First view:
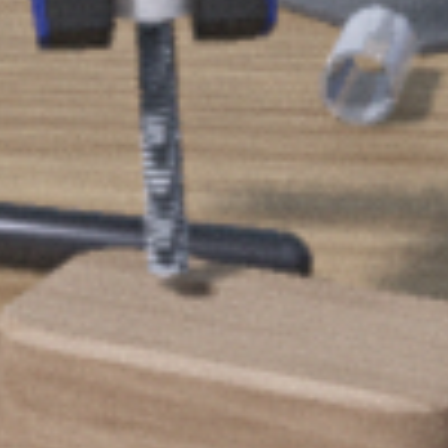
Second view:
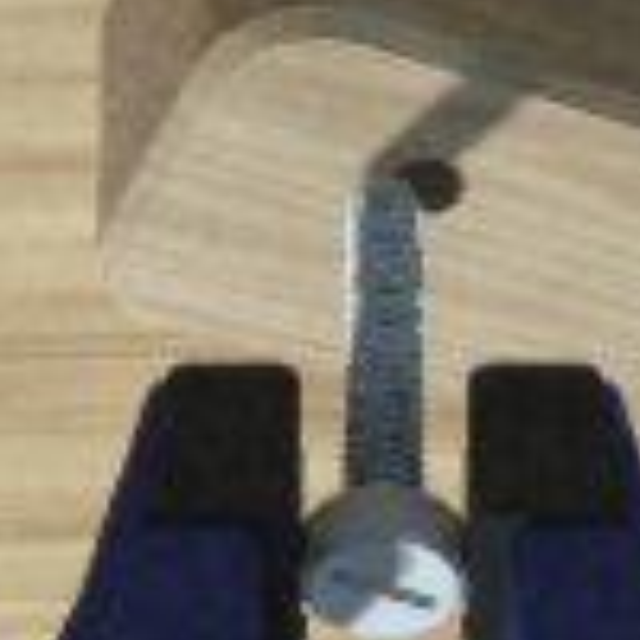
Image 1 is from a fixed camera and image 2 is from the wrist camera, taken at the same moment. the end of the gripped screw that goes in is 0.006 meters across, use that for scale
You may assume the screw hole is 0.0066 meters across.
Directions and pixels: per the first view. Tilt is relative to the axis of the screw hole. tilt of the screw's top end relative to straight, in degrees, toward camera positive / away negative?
-6°

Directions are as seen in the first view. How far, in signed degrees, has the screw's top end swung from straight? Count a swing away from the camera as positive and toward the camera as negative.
+6°

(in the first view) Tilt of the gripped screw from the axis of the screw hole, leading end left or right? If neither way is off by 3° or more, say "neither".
Right

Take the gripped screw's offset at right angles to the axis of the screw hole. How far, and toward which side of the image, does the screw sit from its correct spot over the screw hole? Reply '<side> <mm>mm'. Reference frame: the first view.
left 3.8mm

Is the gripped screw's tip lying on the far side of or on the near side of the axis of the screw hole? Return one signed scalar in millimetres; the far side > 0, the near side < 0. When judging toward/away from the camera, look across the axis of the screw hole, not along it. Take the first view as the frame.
0.6
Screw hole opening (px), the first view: (195, 290)
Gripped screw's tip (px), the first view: (169, 271)
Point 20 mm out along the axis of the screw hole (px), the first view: (200, 149)
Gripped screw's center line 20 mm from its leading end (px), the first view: (160, 127)
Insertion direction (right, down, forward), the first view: [-0.02, 0.99, 0.14]
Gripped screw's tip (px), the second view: (383, 204)
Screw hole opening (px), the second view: (426, 188)
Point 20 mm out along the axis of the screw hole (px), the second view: (451, 376)
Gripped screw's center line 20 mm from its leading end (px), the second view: (383, 378)
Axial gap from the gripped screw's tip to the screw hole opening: 2.4 mm
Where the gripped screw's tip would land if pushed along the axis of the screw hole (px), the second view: (381, 183)
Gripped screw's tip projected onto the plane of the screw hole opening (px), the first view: (168, 287)

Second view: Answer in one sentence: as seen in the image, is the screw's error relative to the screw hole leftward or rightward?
Its error is leftward.

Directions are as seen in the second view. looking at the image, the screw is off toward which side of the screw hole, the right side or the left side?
the left side
